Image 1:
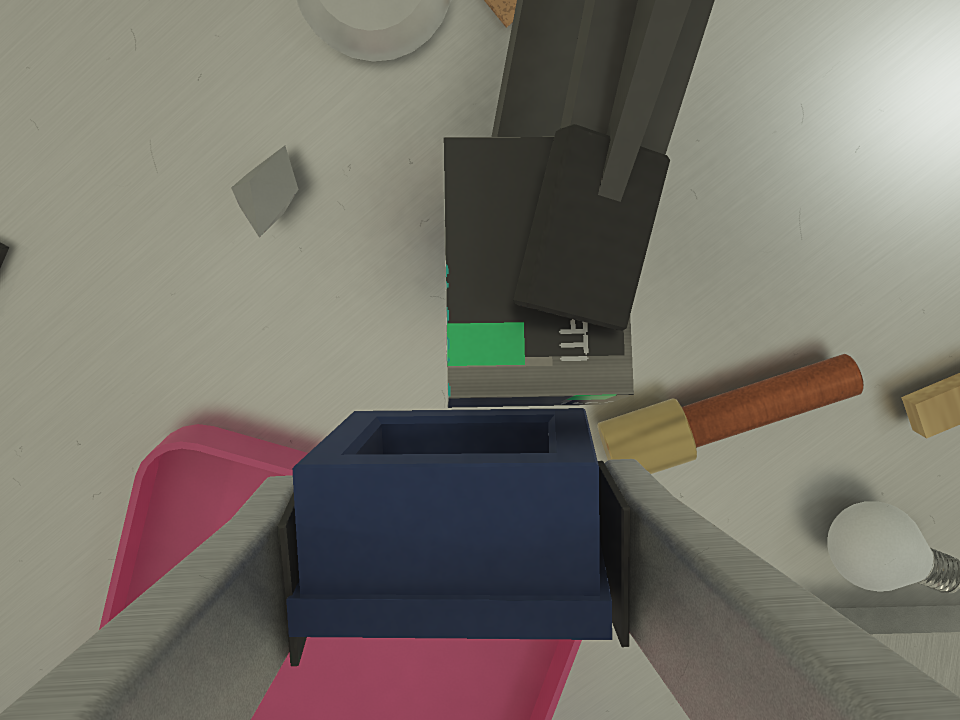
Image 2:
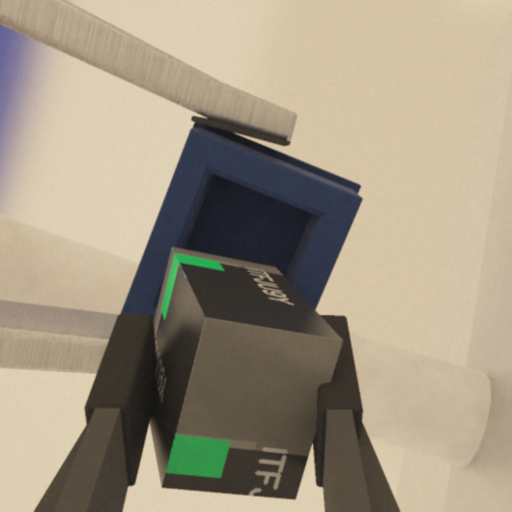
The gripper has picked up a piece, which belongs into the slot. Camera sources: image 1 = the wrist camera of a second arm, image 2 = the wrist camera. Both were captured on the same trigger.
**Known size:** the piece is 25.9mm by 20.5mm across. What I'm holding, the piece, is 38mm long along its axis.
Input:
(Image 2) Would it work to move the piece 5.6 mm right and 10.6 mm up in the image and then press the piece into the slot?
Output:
No. Swing the piece's rear end 14° left and 5° up in the image, pivoting on its leading end. Roll it 7° clockwise, as seen from its rear end. Then make that move, and slide it straight in.

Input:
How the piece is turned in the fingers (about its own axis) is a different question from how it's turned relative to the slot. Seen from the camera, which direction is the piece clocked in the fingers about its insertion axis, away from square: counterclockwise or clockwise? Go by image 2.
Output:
clockwise
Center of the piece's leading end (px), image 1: (533, 401)
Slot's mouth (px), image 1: (457, 432)
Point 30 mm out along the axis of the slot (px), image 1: (450, 236)
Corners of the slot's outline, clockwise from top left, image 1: (381, 417), (548, 415), (549, 451), (350, 452)
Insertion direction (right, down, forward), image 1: [0.03, 0.99, 0.15]
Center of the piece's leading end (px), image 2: (208, 321)
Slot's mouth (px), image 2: (238, 261)
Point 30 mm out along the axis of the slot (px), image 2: (229, 299)
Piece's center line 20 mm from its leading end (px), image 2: (228, 363)
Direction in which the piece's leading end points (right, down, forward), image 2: [-0.26, -0.25, 0.93]
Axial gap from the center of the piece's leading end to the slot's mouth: 5.0 mm
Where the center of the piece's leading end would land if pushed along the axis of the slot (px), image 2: (210, 314)
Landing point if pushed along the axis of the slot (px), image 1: (534, 433)

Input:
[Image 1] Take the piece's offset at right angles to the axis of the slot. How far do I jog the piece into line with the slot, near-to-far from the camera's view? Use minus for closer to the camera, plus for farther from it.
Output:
+2.0 mm

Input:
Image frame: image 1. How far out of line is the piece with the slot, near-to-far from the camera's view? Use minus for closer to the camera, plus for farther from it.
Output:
-2.0 mm
